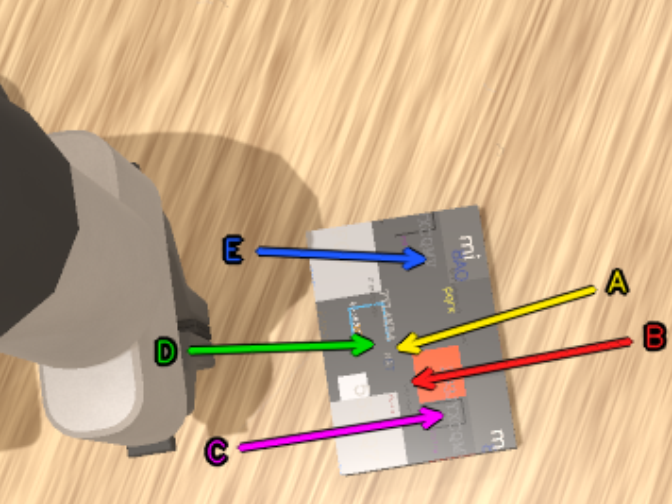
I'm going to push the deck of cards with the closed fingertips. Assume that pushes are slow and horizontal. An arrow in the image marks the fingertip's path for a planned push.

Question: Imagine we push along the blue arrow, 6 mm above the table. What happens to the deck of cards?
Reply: It slides, and turns clockwise by about 35° (seen from above).
